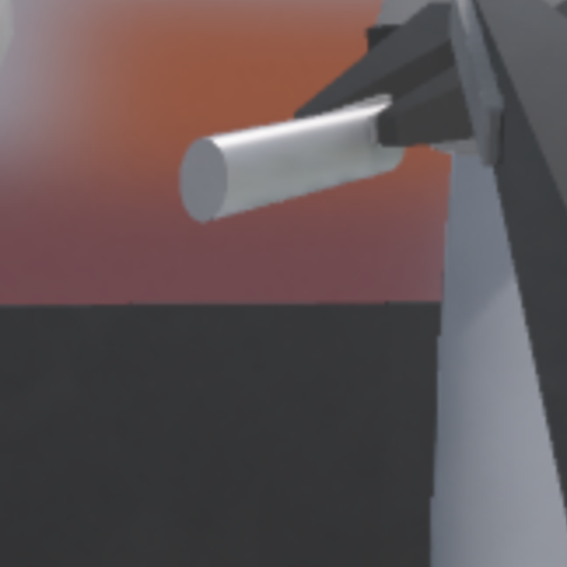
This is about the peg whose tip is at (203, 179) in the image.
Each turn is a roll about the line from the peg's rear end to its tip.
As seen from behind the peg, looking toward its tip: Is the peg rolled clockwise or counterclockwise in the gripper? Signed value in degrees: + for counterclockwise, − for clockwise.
9
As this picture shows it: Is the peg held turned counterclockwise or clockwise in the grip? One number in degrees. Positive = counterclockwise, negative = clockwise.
-9
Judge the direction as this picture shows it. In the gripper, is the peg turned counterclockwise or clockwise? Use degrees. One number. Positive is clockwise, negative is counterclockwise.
9
